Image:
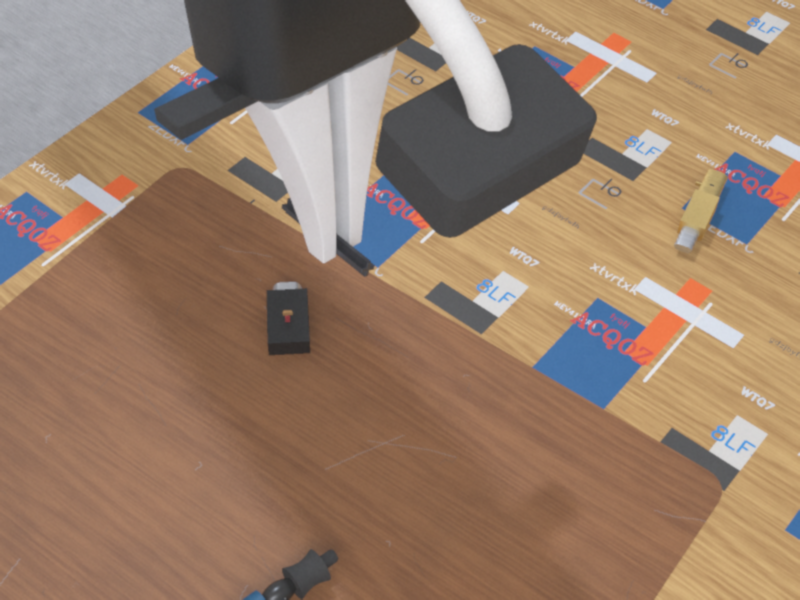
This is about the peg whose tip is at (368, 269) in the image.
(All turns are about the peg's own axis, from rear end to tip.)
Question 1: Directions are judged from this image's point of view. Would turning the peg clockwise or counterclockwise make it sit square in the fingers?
counterclockwise

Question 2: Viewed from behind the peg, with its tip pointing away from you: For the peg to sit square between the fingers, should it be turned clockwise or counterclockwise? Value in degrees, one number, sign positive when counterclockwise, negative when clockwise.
-19

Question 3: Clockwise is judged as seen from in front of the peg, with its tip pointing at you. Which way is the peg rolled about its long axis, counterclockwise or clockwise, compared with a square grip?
clockwise
